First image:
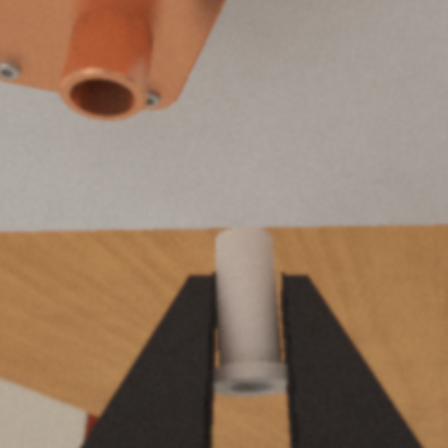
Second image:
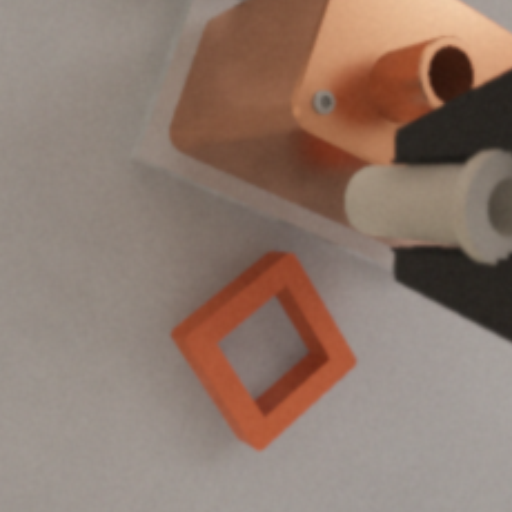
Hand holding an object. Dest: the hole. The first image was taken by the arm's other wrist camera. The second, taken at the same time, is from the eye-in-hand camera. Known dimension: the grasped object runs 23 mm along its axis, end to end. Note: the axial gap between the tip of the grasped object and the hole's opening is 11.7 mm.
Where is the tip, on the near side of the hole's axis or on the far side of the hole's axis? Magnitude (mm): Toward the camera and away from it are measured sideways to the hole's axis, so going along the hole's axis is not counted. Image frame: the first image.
far side, 22.3 mm

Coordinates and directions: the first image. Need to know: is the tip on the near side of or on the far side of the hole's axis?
far side

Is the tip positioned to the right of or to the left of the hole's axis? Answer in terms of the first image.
right

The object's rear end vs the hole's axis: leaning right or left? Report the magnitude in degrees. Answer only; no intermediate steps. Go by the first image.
right, 2 degrees

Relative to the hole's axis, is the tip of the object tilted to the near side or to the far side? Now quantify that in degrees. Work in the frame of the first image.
0 degrees

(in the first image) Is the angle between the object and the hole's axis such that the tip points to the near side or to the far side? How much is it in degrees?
0 degrees
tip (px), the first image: [243, 238]
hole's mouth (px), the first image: [102, 98]
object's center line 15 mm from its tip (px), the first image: [248, 331]
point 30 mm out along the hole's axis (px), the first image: [68, 300]
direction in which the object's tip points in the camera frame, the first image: [-0.02, -0.78, 0.63]
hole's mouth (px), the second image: [451, 75]
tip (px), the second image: [373, 200]
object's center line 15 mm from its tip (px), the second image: [456, 204]
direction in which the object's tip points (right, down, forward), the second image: [-0.36, -0.06, 0.93]
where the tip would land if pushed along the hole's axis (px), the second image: [323, 201]
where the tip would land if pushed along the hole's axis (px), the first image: [243, 177]
